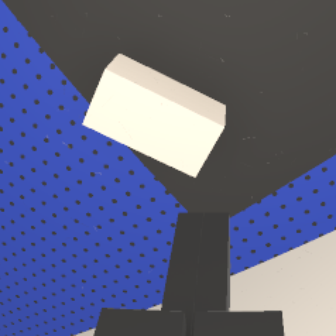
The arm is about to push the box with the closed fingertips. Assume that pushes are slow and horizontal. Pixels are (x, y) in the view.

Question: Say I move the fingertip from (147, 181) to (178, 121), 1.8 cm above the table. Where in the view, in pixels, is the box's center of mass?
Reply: (156, 114)

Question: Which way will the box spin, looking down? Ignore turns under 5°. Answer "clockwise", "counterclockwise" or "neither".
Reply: counterclockwise
